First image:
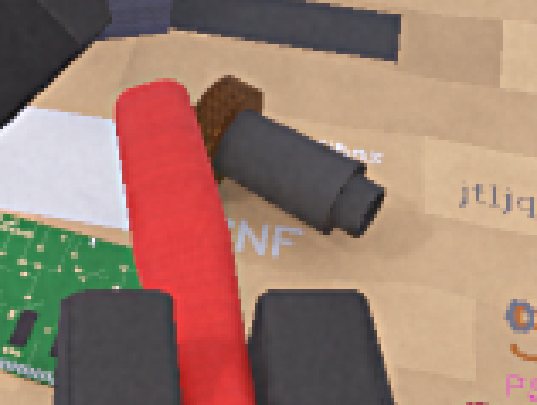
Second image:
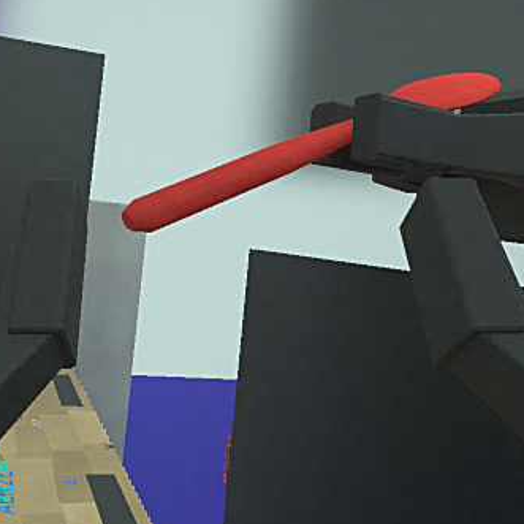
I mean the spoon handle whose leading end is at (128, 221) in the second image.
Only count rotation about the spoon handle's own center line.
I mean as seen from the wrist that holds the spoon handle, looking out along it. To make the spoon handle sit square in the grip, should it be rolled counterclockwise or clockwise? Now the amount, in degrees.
16° clockwise
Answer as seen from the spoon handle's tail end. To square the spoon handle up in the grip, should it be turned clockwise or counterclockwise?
Clockwise
